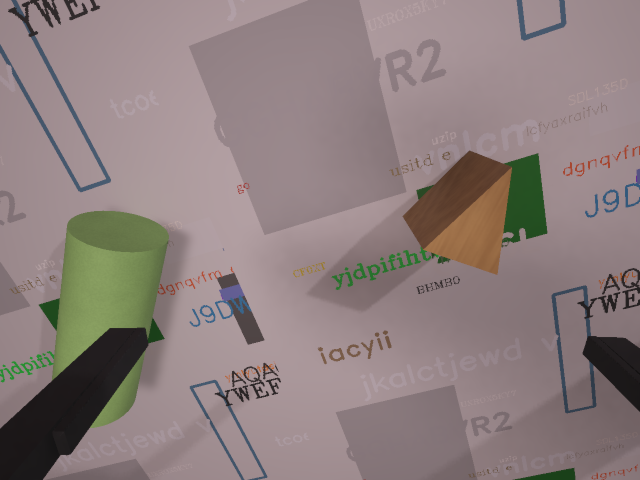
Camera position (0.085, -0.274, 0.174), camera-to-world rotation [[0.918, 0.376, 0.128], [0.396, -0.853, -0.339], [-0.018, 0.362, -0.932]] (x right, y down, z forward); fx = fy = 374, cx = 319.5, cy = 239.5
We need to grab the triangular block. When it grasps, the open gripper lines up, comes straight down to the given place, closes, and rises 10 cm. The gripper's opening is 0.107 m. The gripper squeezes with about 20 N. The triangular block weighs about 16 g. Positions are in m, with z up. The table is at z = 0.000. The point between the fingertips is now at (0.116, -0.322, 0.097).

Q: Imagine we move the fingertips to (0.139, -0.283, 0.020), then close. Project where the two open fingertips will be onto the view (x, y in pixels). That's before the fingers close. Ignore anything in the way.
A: (309, 171) and (571, 175)

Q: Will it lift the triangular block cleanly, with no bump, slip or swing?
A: Yes
